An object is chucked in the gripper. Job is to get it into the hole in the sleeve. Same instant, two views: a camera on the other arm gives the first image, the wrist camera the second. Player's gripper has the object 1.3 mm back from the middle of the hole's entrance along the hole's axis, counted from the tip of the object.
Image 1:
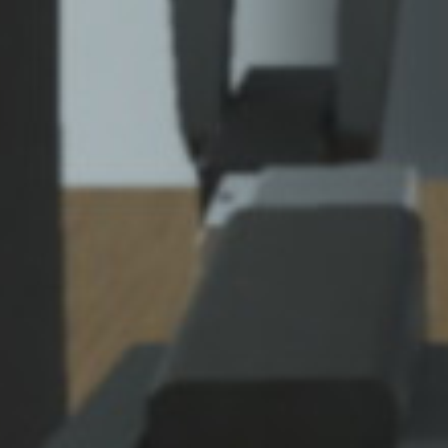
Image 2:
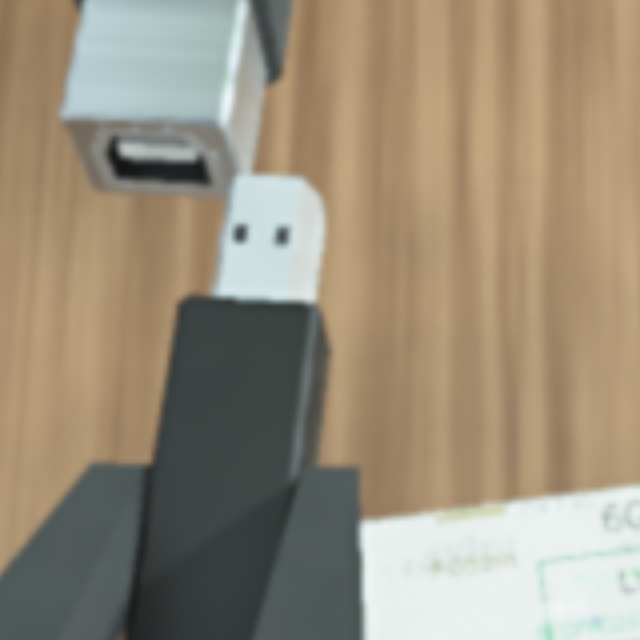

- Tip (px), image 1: (238, 256)
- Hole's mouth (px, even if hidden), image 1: (343, 232)
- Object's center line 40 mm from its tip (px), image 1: (294, 114)
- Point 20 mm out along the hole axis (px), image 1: (363, 156)
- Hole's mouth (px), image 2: (156, 160)
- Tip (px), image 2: (275, 195)
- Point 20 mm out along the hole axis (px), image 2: (118, 376)
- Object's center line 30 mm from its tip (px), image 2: (228, 529)
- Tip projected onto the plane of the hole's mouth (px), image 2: (276, 182)
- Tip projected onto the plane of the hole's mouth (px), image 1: (236, 262)
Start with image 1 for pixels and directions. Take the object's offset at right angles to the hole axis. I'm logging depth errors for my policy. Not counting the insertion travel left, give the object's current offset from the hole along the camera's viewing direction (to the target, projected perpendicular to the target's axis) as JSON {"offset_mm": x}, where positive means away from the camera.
{"offset_mm": 6}
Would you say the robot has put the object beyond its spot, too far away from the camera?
Yes
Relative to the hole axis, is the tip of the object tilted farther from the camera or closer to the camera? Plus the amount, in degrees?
0.0 deg
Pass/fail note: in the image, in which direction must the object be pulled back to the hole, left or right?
Right
